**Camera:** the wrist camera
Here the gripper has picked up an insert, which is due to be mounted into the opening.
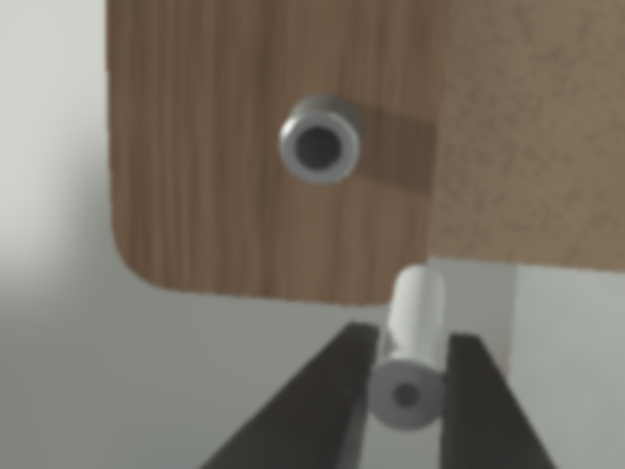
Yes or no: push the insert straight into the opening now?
No. Tilt the insert's rear end 3° to the right and 7° away from the viewer, pivoting on its tip. Shift the insert 17 mm to the left and 12 mm toward the viewer. Then push it straight in.
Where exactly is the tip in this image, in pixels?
(420, 288)
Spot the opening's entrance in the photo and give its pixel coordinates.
(318, 149)
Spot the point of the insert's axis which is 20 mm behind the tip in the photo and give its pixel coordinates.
(412, 348)
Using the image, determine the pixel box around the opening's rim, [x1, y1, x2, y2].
[294, 125, 343, 171]
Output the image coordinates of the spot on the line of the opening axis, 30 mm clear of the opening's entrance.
(288, 241)
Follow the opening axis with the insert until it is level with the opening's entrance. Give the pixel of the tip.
(422, 246)
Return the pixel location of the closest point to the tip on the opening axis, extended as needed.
(307, 184)
